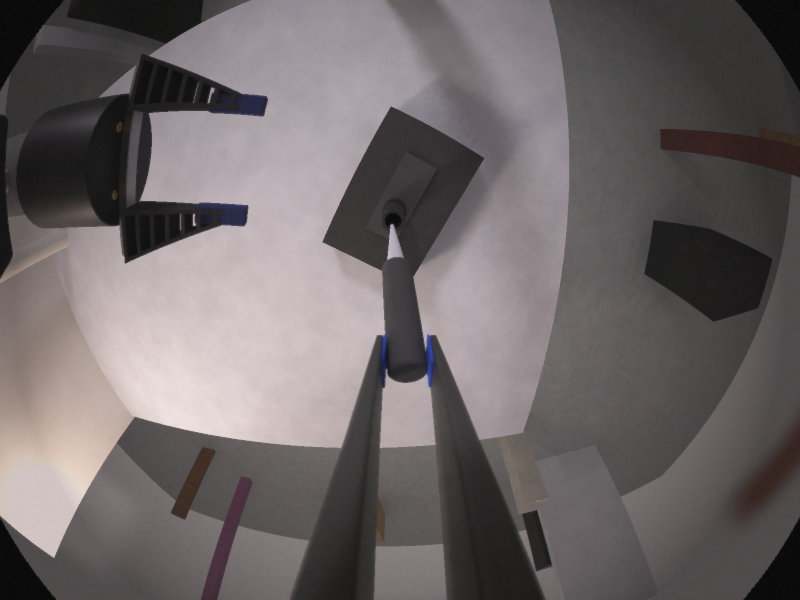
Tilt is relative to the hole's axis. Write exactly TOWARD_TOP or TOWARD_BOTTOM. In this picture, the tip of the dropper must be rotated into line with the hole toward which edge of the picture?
TOWARD_BOTTOM
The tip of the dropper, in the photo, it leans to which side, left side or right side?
left
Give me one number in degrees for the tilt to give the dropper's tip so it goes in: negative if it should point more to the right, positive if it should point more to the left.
-4°
